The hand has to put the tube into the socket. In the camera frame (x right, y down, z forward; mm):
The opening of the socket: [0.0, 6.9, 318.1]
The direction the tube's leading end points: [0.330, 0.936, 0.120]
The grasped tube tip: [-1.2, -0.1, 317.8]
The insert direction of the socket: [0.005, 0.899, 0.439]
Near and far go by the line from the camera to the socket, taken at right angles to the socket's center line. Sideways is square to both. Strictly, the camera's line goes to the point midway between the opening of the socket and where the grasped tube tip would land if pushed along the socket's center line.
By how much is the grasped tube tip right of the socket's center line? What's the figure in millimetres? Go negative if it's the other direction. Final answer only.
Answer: -1.2
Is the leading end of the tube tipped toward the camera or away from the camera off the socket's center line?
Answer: Toward
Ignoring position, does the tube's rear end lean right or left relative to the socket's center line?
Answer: Left
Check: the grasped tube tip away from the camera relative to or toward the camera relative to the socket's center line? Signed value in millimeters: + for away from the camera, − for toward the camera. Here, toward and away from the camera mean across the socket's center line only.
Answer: 2.8
